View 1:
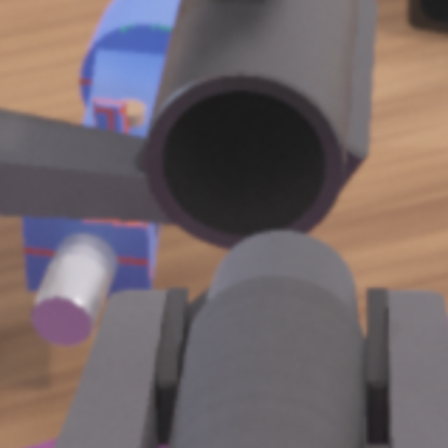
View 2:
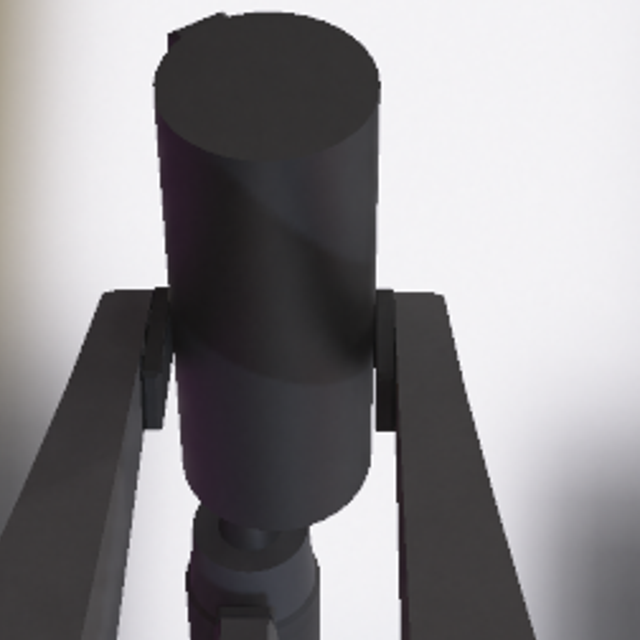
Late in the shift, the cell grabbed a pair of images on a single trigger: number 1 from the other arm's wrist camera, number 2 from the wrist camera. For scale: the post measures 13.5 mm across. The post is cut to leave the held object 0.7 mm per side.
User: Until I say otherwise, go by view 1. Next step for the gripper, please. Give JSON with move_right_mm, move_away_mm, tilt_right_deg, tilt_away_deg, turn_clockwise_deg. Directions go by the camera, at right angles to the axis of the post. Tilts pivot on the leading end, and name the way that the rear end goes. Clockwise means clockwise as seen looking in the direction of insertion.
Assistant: {"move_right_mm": 5.0, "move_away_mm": 2.5, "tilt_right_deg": 0, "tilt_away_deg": 0, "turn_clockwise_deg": 0}
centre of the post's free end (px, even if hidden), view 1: (288, 259)
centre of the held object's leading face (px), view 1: (243, 164)
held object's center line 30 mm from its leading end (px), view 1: (265, 27)
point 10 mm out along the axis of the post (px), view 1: (294, 203)
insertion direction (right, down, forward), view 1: [-0.03, 0.49, -0.87]
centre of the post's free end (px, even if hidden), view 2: (249, 489)
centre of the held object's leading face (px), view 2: (276, 456)
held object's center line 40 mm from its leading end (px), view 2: (268, 154)
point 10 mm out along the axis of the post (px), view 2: (246, 427)
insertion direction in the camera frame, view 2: [-0.01, 0.71, 0.70]
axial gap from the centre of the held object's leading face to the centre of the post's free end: 11.3 mm
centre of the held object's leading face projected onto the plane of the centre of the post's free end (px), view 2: (278, 526)
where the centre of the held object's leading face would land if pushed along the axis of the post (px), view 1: (234, 226)
